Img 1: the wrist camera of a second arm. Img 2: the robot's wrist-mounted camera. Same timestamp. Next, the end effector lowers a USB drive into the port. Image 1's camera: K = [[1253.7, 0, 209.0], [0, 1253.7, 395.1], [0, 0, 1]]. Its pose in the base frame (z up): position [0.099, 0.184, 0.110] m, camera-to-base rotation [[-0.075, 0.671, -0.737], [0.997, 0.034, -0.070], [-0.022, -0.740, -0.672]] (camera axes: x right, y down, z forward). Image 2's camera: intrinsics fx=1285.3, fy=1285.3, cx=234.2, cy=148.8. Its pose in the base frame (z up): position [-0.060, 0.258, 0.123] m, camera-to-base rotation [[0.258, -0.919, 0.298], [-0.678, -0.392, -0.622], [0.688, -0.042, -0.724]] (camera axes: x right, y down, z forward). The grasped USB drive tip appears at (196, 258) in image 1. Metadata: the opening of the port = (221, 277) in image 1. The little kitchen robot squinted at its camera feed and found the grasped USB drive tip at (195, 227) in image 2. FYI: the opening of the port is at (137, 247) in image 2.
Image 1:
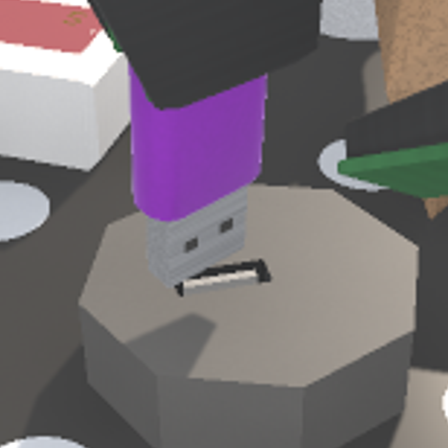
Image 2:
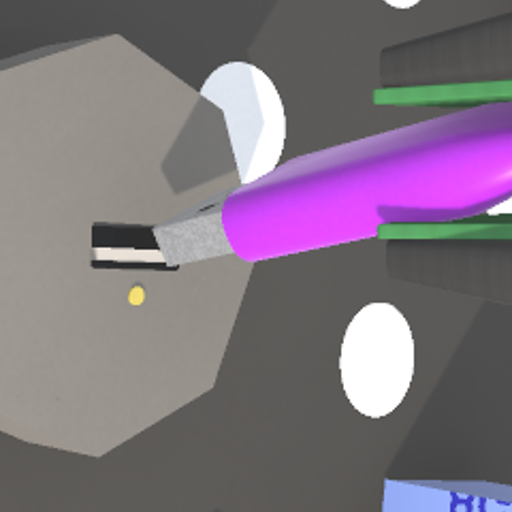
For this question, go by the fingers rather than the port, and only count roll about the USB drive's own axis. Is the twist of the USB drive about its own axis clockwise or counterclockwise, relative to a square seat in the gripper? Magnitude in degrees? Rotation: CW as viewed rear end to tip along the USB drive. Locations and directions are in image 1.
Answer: Counterclockwise, 19°

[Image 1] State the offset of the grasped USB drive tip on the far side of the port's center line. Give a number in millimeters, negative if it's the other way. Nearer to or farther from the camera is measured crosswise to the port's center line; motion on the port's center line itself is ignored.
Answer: -3.1

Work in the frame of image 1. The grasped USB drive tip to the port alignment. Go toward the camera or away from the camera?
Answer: Away

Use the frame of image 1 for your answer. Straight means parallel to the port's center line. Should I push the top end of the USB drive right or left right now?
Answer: Left

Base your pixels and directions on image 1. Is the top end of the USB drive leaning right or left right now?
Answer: Right

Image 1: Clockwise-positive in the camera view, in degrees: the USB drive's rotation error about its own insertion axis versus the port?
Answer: -25°

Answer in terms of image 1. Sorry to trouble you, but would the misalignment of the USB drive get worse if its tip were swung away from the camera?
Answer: Yes

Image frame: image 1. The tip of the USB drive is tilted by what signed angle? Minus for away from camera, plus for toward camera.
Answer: -9°

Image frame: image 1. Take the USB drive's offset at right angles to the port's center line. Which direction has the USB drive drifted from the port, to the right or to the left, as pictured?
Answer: It has drifted to the left.

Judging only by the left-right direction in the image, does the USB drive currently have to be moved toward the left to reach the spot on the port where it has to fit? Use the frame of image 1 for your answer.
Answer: No
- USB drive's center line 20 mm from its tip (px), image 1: (198, 131)
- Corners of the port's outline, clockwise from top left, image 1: (170, 274), (263, 258), (273, 281), (178, 296)
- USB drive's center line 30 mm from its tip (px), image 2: (411, 174)
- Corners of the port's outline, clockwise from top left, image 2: (92, 221), (180, 226), (179, 271), (90, 268)
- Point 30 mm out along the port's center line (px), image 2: (342, 251)
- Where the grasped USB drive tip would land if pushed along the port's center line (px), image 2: (163, 227)
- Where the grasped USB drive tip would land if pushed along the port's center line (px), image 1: (197, 292)

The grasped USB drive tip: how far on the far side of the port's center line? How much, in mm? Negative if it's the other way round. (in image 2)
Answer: 3.8
